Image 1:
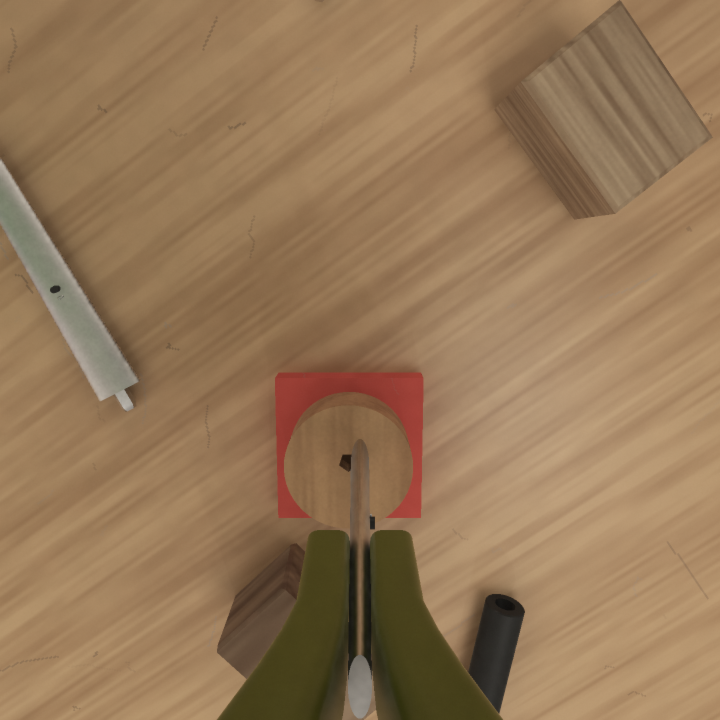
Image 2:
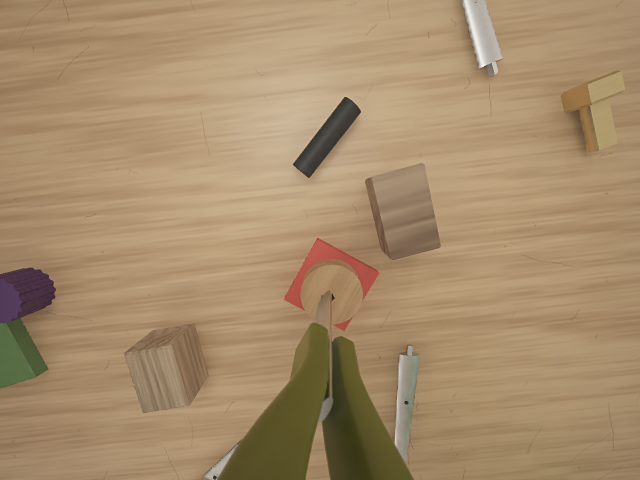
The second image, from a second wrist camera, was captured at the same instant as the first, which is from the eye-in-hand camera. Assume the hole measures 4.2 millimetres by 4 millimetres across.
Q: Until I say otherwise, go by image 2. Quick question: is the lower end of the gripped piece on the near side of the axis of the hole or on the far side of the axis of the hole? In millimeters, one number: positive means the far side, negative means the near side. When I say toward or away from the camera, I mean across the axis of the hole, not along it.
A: 0
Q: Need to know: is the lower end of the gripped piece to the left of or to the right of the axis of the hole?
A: Left
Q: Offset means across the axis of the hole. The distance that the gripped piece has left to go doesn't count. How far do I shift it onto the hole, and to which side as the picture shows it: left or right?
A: 3 mm to the right
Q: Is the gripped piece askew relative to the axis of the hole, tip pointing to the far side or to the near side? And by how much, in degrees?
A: 0°
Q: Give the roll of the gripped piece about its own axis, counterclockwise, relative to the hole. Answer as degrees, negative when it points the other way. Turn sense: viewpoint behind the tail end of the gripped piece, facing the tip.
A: 0
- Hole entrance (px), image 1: (348,462)
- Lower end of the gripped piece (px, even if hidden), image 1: (359,457)
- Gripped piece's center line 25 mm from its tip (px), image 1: (359,504)
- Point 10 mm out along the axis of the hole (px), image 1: (347,479)
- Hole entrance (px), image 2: (330,297)
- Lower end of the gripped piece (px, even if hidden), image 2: (324,297)
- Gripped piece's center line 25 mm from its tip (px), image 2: (323,320)
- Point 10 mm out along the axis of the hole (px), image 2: (330,305)
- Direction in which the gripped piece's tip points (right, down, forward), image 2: [0.00, -0.18, 0.98]
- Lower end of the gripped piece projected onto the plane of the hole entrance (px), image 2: (324,297)
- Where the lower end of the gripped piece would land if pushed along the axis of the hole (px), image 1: (359,456)
